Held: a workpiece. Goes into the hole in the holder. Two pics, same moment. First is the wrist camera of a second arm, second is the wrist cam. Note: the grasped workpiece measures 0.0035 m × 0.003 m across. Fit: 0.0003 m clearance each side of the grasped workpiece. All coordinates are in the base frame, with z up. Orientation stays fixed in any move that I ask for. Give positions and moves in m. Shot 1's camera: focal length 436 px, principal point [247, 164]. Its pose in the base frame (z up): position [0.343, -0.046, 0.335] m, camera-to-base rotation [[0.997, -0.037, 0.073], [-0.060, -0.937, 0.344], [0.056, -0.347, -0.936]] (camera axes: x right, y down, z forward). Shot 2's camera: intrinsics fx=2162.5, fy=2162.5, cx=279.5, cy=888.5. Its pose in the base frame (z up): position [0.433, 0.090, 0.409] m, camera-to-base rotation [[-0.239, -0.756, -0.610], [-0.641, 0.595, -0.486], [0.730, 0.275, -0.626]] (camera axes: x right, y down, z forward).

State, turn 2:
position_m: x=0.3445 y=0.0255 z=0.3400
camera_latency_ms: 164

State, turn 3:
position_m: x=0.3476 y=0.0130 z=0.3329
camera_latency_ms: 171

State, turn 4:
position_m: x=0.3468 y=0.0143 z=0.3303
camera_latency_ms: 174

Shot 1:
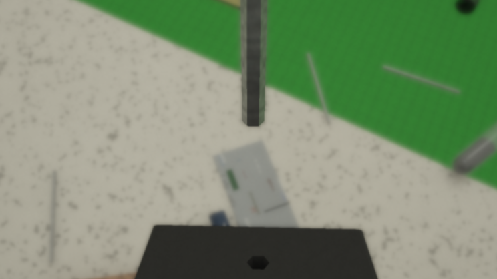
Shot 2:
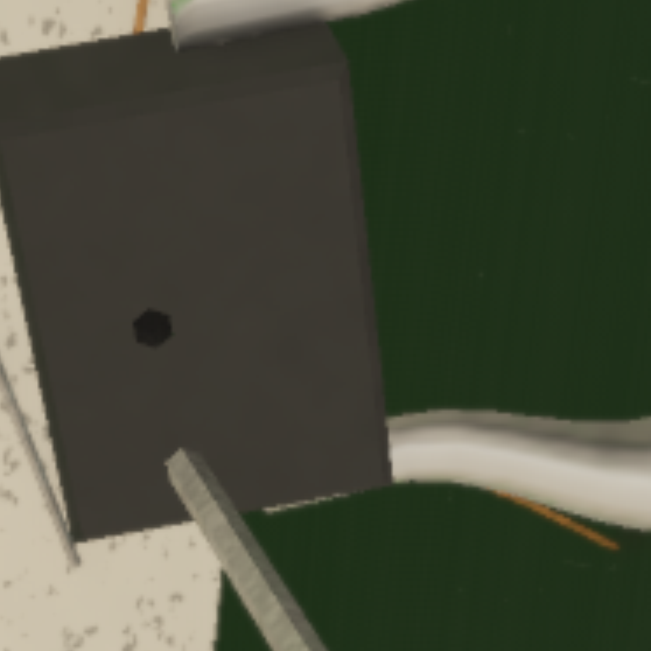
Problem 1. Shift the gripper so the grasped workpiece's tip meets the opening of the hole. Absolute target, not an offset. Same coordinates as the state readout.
x=0.3479 y=-0.0038 z=0.3094

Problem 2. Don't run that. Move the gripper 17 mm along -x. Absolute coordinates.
x=0.3298 y=0.0143 z=0.3303

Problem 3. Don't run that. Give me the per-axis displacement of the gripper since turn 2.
x=0.0023 y=-0.0112 z=-0.0097
